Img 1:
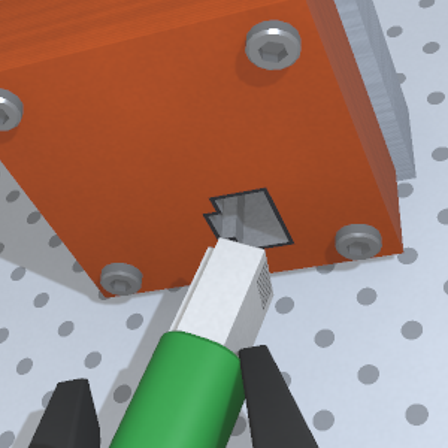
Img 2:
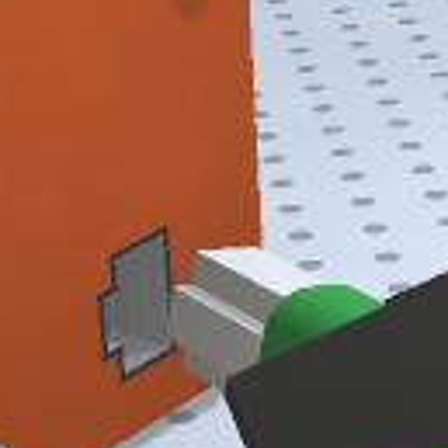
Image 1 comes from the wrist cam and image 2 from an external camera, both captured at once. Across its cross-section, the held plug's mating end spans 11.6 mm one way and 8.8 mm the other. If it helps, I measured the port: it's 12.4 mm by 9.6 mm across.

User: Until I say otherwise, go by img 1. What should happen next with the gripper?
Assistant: Swing the held plug's back end 19° right and 6° closer to the camera, pivoting on its tip. Roll it 12° counterclockwise, as seen from its back end. Move the held plug 1.7 mm farther from the camera. Then slide it straight in.
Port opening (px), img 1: (252, 221)
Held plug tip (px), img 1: (247, 265)
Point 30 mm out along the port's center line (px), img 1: (245, 412)
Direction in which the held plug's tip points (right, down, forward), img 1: [0.41, -0.72, 0.56]
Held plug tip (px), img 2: (217, 306)
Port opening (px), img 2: (143, 304)
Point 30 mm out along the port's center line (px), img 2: (405, 374)
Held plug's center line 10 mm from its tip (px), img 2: (277, 339)
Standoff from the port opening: 9.1 mm
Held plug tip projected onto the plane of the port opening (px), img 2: (143, 287)
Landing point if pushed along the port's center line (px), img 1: (249, 213)

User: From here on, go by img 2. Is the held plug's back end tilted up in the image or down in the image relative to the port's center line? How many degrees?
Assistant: 9° down

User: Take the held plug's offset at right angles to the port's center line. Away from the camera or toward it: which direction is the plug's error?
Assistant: Toward the camera.

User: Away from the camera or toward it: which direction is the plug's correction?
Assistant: Away from the camera.
